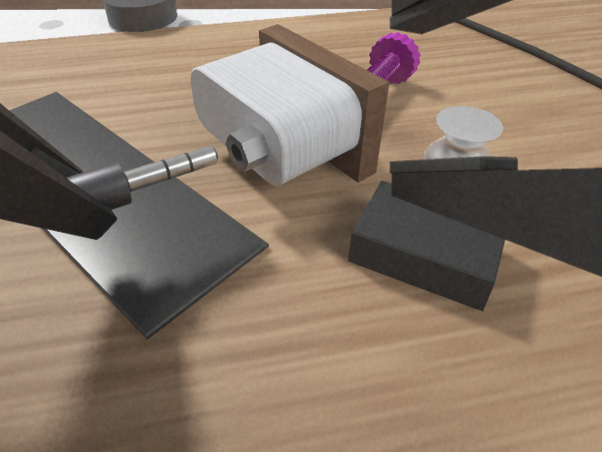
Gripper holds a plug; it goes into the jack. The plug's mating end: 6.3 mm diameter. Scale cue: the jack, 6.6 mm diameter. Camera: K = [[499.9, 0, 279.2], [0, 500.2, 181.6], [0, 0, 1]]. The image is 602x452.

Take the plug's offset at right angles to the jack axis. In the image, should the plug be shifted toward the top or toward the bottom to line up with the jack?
Toward the bottom
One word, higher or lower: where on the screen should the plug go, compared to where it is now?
lower
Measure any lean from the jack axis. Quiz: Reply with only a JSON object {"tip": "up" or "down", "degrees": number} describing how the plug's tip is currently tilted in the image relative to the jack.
{"tip": "down", "degrees": 6}
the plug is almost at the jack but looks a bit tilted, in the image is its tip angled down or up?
its tip is angled down.
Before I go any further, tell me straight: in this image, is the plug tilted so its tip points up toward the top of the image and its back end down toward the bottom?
No
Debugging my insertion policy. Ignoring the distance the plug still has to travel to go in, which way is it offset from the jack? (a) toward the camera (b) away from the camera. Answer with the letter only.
a
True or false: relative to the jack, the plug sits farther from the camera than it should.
False
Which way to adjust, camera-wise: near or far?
Far.
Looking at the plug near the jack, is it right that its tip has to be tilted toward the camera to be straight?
No
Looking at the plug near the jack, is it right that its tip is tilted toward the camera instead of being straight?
Yes
